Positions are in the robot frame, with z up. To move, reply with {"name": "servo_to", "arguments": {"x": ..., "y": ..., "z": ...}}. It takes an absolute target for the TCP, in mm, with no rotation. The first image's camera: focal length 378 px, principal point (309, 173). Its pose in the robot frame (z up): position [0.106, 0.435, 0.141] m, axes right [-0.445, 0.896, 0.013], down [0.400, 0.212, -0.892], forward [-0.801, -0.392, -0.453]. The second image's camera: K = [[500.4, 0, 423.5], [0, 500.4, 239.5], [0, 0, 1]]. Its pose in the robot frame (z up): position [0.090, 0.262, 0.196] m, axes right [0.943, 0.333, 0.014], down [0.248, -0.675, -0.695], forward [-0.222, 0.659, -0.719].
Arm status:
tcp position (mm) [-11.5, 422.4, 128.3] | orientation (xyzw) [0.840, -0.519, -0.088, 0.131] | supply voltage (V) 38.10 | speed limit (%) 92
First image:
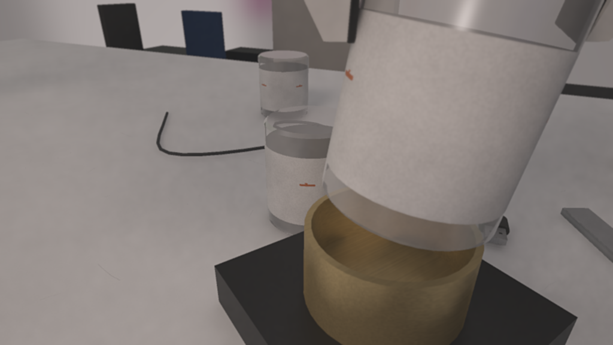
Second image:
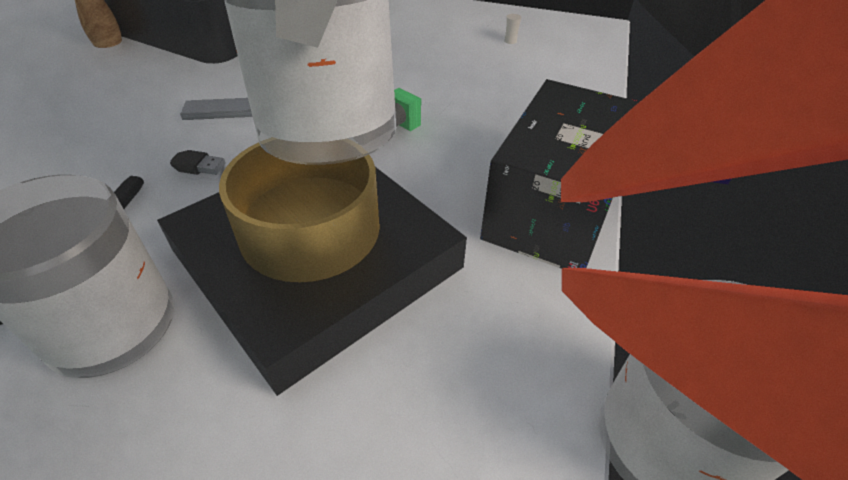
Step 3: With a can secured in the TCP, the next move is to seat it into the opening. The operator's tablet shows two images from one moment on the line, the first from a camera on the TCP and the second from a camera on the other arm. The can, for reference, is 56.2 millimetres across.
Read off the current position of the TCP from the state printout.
[-11.5, 422.4, 128.3]
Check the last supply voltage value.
38.10 V
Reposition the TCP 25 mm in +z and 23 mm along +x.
{"name": "servo_to", "arguments": {"x": 11.5, "y": 422.4, "z": 153.3}}
